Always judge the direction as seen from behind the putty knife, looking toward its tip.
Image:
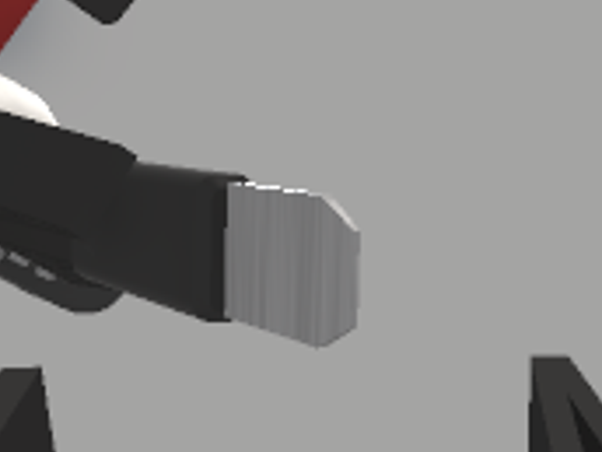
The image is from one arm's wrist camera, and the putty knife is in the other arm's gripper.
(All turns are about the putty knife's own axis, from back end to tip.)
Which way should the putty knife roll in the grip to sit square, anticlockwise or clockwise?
anticlockwise
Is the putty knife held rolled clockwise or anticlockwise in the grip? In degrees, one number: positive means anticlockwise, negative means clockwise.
-32
